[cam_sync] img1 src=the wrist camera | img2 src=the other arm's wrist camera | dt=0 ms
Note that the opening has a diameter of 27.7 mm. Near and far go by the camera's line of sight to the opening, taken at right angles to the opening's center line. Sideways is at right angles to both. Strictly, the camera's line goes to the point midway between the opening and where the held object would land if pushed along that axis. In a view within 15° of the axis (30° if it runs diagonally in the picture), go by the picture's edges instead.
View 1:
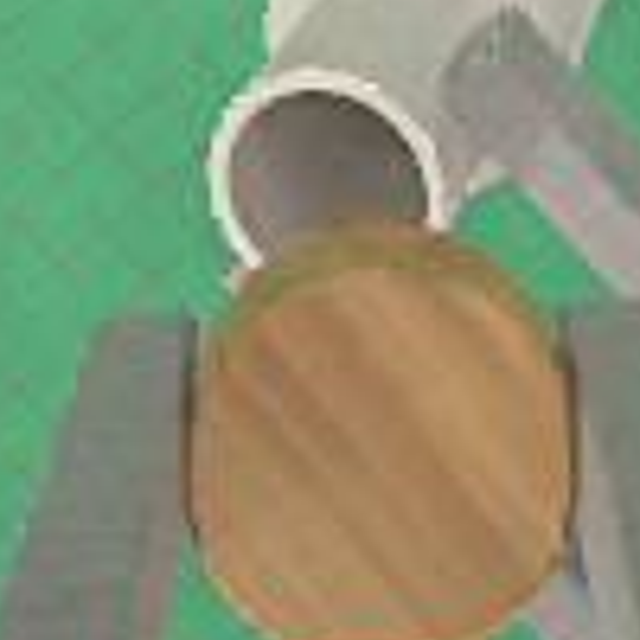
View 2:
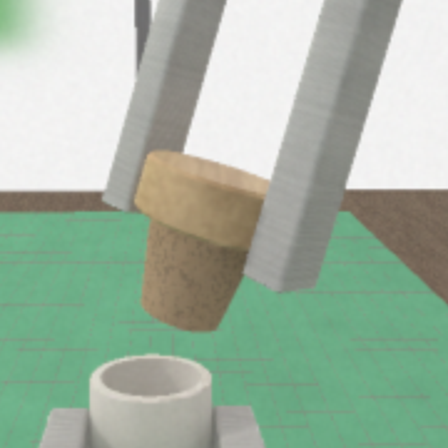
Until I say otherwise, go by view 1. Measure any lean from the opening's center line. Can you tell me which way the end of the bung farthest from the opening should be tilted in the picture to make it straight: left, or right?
Left
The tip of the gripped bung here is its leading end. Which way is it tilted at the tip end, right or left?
left
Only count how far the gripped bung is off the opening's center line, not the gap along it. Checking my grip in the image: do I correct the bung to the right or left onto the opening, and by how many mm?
Left, 12 mm
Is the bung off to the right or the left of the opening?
It's off to the right.
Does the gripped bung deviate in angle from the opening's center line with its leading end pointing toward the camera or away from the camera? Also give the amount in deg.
Away, 13.9 degrees
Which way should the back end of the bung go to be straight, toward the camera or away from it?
Away from the camera, by 13.9°.
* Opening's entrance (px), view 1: (326, 190)
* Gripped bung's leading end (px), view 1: (377, 298)
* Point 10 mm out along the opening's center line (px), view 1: (302, 229)
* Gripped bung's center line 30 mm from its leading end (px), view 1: (379, 430)
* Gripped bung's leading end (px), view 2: (179, 312)
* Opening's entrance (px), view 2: (150, 375)
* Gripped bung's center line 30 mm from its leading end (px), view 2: (211, 202)
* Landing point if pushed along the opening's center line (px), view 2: (180, 390)
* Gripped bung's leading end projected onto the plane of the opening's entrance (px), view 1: (417, 216)
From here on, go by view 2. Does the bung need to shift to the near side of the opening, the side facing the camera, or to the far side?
far
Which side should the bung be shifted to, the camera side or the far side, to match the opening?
The far side, 10 mm.
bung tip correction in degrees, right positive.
16.6
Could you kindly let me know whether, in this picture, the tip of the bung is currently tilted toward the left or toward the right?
The tip is tilted toward the left.
